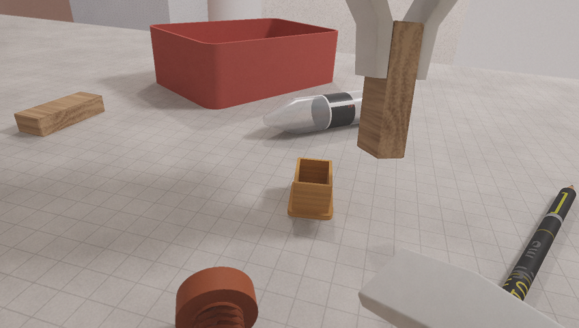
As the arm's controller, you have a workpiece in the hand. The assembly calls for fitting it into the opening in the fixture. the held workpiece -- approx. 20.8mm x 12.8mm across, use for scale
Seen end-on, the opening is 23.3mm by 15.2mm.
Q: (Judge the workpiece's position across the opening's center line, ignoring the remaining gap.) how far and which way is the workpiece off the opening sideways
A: 29.1 mm right
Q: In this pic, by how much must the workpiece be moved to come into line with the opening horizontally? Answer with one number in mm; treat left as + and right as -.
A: +29.1 mm
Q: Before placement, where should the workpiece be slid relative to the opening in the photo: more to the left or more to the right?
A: It should be slid more to the left.
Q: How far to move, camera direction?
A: 4.3 mm away from the camera.
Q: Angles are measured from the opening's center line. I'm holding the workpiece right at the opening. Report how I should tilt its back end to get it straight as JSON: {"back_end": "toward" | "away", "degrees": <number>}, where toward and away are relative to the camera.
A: {"back_end": "toward", "degrees": 12}
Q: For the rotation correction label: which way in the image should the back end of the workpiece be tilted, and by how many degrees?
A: Right, 2°
